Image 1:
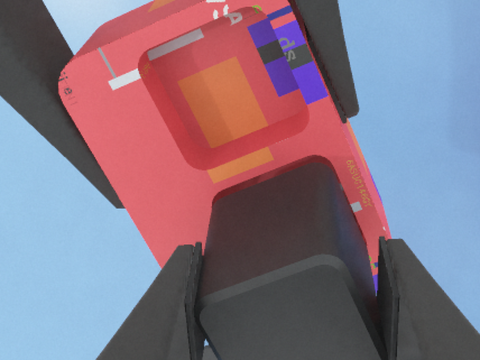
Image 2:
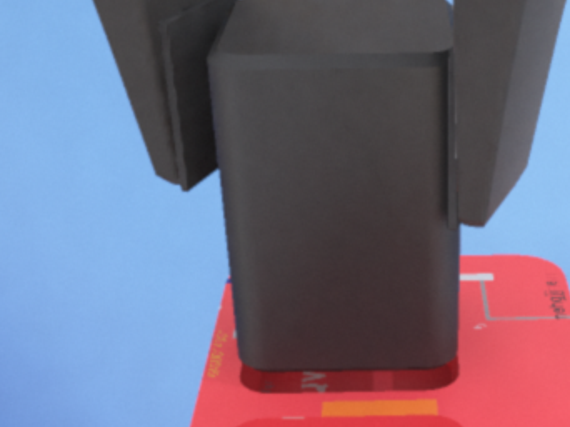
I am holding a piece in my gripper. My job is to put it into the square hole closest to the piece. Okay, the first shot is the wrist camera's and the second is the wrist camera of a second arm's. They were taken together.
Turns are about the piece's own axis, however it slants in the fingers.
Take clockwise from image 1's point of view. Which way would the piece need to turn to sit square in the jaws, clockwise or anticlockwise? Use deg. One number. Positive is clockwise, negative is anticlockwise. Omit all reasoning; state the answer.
22
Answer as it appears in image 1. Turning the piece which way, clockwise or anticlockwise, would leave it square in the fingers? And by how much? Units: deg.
Clockwise, 22°
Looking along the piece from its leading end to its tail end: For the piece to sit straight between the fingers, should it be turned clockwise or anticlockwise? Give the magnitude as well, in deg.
Anticlockwise, 22°
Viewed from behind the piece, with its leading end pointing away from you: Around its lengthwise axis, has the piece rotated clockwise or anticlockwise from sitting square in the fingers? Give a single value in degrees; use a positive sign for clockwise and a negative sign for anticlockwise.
-22
